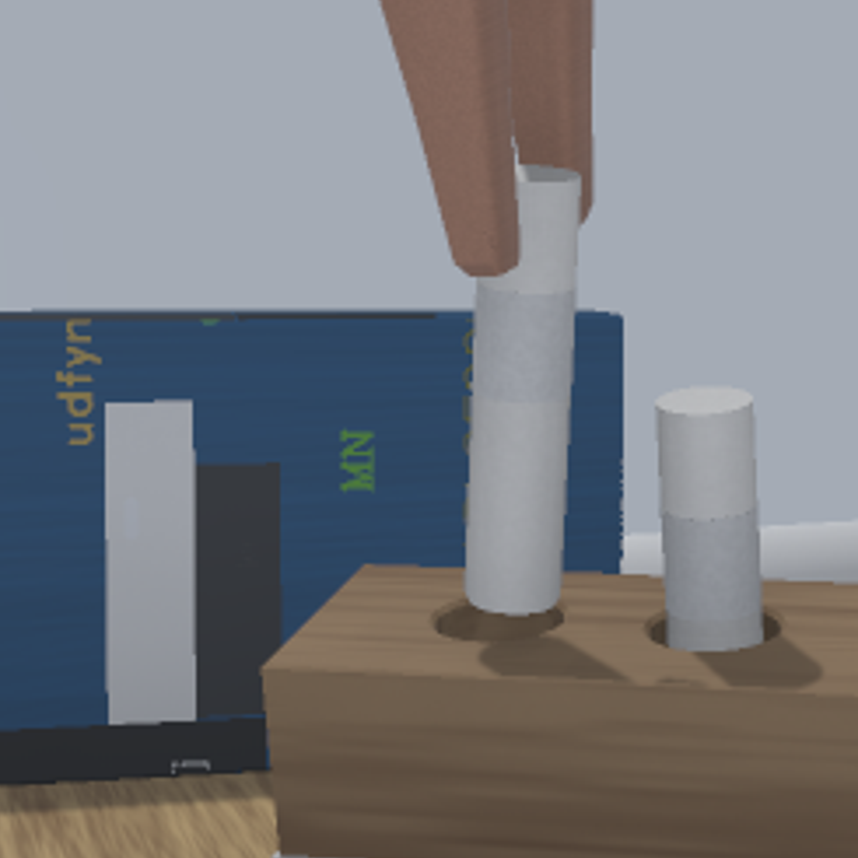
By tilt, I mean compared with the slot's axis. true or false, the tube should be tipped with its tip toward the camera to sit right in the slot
false
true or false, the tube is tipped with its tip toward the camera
true
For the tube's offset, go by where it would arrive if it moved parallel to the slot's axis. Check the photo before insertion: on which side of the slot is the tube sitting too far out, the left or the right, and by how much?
The right, 1 mm
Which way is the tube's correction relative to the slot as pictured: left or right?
Left
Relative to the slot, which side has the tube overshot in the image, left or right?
Right
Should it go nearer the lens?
No
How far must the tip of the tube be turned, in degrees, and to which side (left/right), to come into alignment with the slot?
6 degrees, right
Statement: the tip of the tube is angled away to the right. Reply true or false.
false
